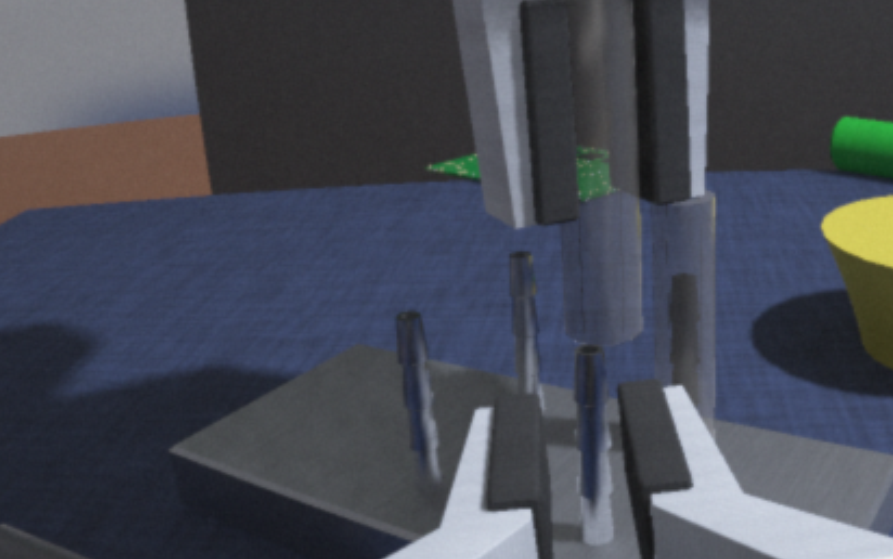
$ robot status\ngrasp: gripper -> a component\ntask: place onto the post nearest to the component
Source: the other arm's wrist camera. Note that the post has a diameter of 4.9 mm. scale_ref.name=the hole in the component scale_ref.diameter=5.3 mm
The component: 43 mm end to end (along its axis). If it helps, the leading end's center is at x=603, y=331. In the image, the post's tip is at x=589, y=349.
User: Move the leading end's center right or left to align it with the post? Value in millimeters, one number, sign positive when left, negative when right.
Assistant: 2

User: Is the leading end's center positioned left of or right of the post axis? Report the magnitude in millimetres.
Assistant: right, 2 mm

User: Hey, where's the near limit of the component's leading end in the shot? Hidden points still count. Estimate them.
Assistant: x=604, y=347

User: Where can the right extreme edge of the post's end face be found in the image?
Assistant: x=603, y=349

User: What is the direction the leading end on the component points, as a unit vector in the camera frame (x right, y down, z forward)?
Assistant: [0.07, 0.92, 0.38]

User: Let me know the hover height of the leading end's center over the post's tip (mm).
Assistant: 3 mm

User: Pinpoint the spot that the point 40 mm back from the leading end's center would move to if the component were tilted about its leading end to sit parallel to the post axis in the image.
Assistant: x=588, y=16

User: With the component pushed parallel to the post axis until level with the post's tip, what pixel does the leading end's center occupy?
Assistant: x=604, y=355

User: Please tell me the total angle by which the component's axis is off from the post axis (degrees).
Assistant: 1 degree
